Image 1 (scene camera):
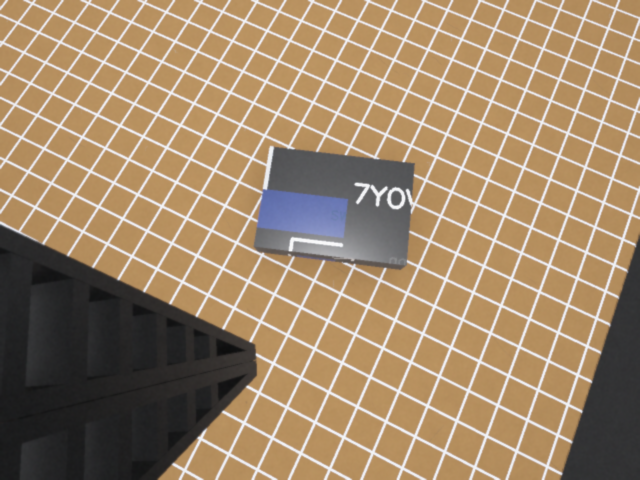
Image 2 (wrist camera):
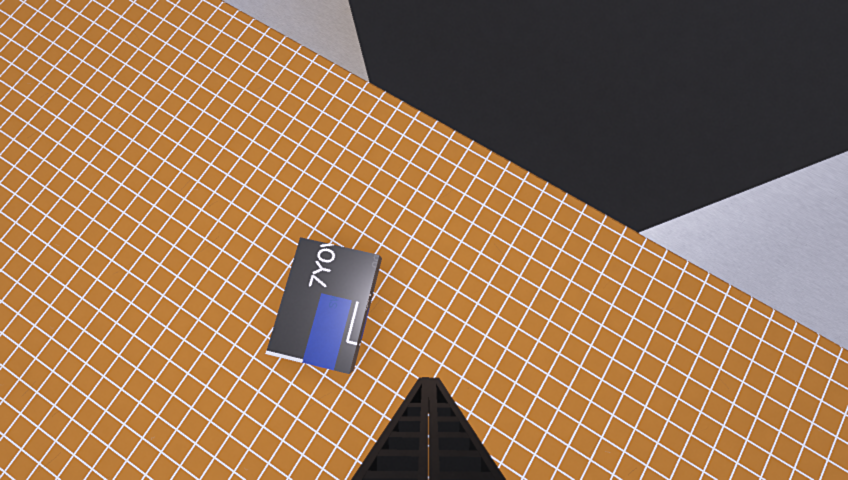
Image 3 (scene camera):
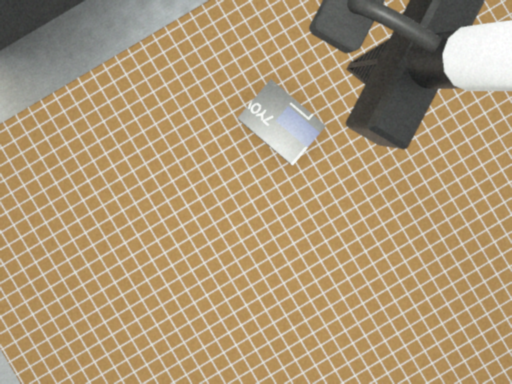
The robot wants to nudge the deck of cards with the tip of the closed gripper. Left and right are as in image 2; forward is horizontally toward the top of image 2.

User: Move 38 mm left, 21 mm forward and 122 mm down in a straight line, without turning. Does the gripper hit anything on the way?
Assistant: Yes
